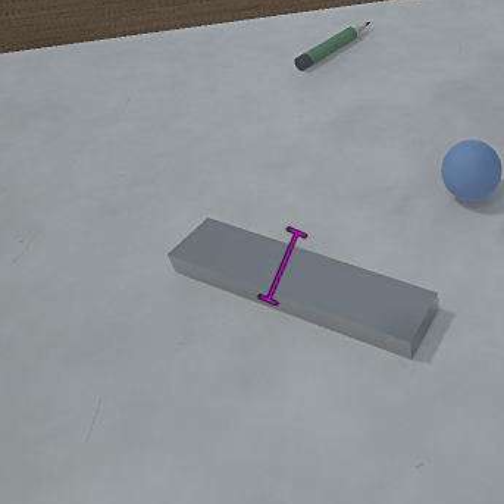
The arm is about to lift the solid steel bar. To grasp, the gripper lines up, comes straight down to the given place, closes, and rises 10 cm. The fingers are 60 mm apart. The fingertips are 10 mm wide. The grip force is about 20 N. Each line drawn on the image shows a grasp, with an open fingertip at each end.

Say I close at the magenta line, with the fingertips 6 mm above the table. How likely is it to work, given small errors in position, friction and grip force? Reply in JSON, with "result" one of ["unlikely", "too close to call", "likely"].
{"result": "unlikely"}
